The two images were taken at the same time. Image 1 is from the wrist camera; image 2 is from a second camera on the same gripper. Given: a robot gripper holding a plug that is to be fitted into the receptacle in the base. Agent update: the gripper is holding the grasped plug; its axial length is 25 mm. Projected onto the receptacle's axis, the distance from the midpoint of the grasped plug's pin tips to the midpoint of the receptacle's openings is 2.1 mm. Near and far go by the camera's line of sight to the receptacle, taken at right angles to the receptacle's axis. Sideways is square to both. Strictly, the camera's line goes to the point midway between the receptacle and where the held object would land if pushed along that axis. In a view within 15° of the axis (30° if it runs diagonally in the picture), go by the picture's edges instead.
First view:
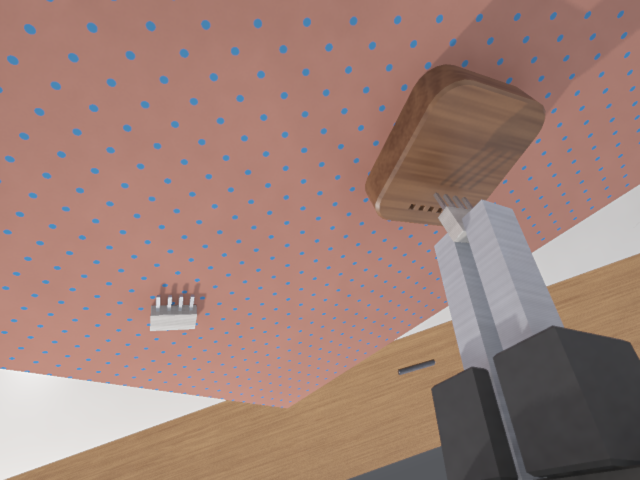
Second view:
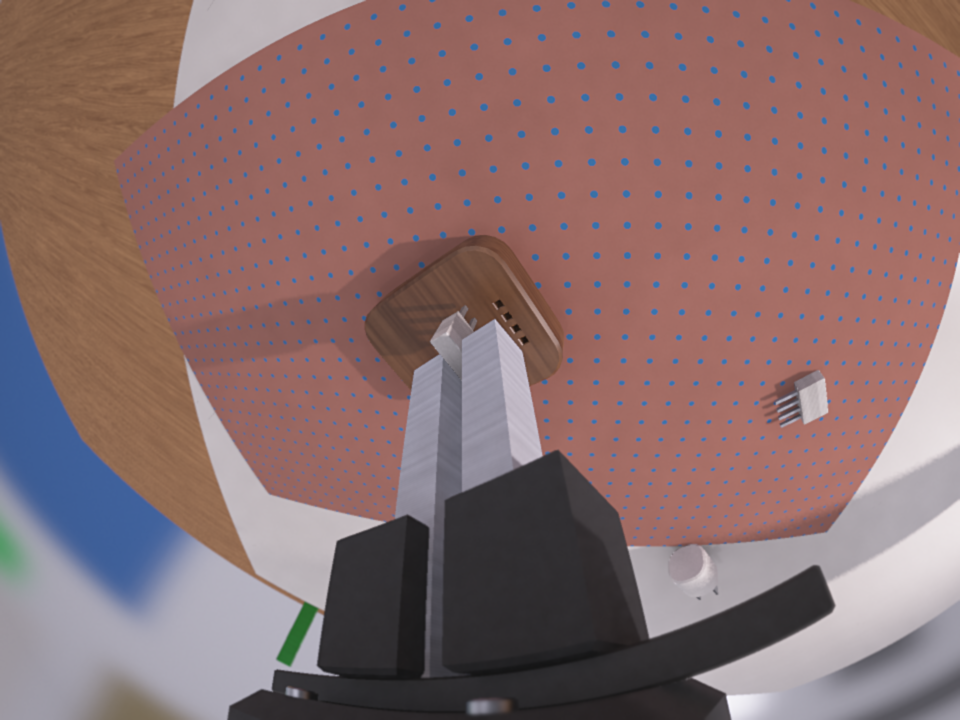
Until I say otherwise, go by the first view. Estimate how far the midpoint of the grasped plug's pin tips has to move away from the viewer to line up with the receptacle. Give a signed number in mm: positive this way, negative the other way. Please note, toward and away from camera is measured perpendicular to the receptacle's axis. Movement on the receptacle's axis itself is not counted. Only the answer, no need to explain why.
0.8
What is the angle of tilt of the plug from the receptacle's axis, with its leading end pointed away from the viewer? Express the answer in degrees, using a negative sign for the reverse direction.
-1
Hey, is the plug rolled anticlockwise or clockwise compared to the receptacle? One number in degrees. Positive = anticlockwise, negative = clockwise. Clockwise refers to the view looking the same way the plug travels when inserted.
0
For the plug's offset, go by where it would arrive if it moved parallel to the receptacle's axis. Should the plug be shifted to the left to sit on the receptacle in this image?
Yes
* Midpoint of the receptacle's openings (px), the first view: (426, 208)
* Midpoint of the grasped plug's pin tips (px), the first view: (449, 196)
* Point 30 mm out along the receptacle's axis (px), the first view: (461, 259)
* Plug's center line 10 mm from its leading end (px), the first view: (461, 212)
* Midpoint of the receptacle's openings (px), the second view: (511, 322)
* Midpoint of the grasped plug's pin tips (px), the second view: (478, 326)
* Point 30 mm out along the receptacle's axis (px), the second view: (493, 375)
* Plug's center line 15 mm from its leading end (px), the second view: (468, 349)
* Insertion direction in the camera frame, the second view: [0.23, -0.56, 0.80]
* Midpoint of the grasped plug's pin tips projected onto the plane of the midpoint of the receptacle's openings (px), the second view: (480, 323)
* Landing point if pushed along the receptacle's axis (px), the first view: (447, 193)
